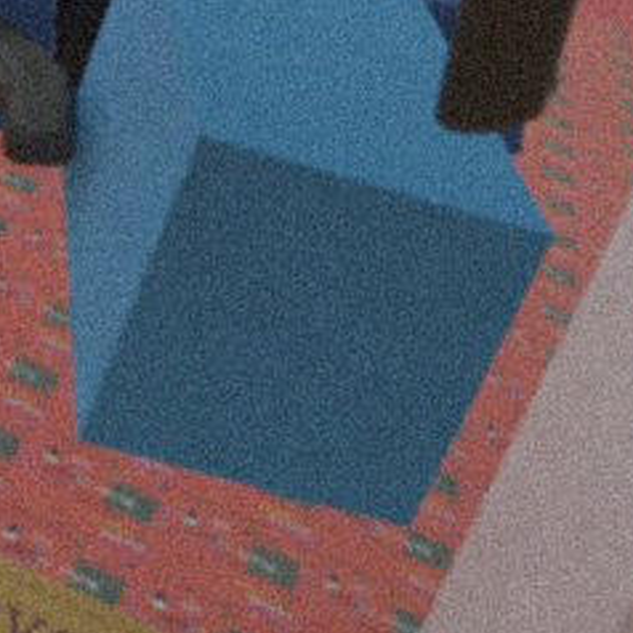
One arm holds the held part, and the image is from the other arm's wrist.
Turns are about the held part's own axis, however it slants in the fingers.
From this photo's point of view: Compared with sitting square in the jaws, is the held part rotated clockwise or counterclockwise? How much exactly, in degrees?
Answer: Clockwise, 16 deg

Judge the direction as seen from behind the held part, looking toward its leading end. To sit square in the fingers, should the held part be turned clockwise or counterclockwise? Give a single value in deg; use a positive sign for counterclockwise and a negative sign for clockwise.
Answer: -16

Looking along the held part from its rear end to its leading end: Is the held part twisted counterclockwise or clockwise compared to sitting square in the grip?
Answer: Counterclockwise

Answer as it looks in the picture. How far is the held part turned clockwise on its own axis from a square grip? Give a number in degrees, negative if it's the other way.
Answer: 16
